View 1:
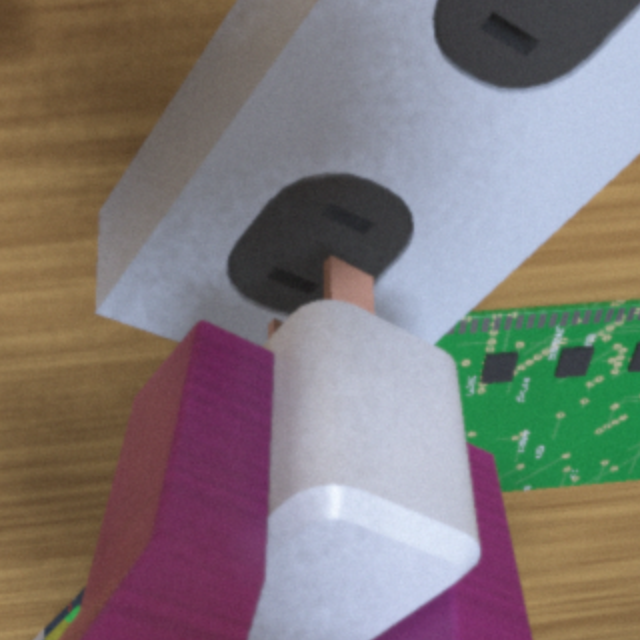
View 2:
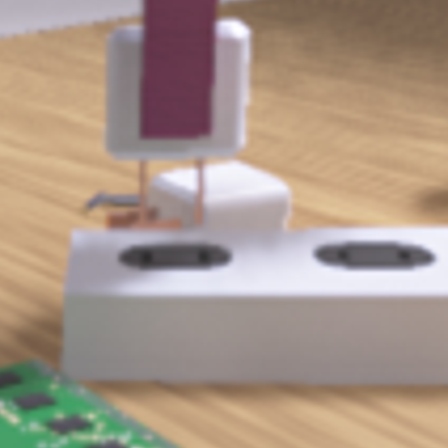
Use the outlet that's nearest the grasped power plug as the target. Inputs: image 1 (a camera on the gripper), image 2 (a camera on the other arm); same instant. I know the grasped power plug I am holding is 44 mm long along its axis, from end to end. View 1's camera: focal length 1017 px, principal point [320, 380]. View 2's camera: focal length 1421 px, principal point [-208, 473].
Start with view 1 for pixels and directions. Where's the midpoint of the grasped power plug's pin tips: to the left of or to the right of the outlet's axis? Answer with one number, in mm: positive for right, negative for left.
-1.0
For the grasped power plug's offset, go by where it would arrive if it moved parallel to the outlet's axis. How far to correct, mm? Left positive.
-1.0 mm
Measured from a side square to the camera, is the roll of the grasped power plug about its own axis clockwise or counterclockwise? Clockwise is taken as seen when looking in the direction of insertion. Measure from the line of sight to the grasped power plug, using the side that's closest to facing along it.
Clockwise
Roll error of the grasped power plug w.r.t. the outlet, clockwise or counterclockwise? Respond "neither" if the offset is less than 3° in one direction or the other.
neither
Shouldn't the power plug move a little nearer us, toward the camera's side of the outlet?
Yes
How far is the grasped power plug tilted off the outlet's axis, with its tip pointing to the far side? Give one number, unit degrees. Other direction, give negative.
4
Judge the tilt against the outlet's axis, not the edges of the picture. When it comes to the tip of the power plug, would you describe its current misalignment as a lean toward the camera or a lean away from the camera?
Away
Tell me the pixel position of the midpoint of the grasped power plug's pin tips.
[319, 299]
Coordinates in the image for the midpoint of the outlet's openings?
[319, 251]
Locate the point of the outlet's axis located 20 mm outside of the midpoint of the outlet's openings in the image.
[337, 368]
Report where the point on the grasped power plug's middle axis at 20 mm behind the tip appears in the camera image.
[319, 419]
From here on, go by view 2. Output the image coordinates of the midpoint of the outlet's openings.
[174, 256]
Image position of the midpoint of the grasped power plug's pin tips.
[170, 224]
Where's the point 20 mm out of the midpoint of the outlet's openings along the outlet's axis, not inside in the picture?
[178, 171]
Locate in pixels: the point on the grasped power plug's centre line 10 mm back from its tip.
[171, 180]
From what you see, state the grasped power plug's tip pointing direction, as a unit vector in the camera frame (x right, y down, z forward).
[0.05, 0.94, 0.33]
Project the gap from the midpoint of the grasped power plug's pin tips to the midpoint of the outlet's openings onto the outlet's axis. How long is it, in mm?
7.6 mm
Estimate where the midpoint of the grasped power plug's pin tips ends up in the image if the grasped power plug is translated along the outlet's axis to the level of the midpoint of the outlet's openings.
[168, 256]
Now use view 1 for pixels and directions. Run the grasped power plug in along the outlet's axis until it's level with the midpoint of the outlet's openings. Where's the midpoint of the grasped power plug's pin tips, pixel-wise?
[312, 257]
